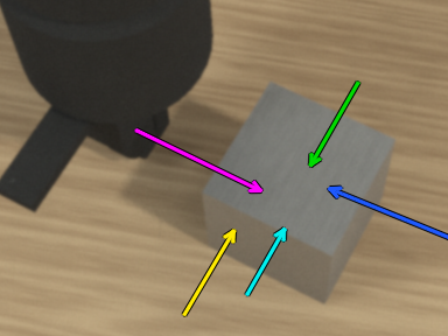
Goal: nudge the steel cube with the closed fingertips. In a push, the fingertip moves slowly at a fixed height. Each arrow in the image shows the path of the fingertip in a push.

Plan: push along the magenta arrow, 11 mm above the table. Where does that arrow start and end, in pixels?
From (136, 130) to (260, 190)

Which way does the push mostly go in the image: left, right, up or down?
right

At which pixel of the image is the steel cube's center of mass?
(298, 195)

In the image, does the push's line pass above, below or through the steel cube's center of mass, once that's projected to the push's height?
Through it

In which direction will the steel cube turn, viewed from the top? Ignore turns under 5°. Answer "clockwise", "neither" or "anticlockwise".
neither
